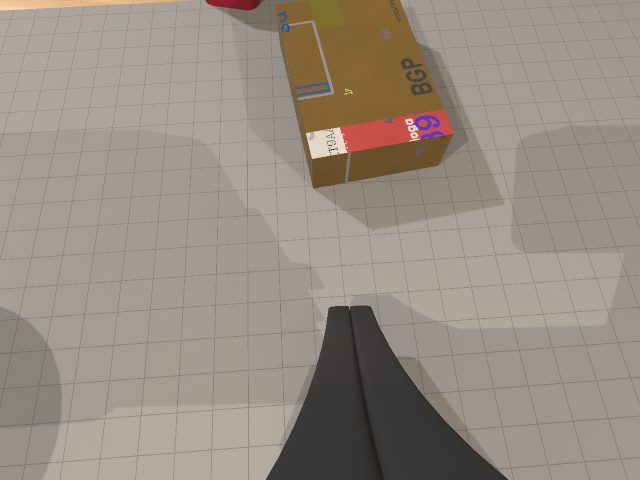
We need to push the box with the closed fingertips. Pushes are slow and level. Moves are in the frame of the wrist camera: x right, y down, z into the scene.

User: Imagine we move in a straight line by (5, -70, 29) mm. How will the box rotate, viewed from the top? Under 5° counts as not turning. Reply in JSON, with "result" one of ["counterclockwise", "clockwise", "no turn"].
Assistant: {"result": "no turn"}
